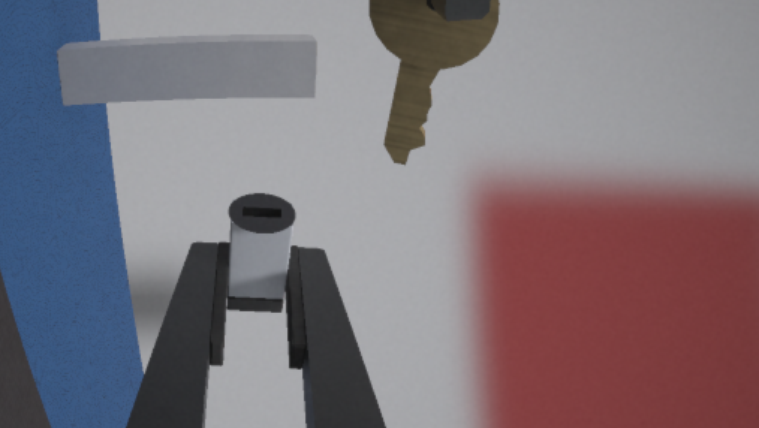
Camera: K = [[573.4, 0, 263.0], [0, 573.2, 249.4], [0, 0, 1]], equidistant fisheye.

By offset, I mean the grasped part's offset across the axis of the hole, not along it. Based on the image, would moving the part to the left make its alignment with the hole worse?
No

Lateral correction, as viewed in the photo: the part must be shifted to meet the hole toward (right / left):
Left

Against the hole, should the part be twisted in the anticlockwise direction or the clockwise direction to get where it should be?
anticlockwise
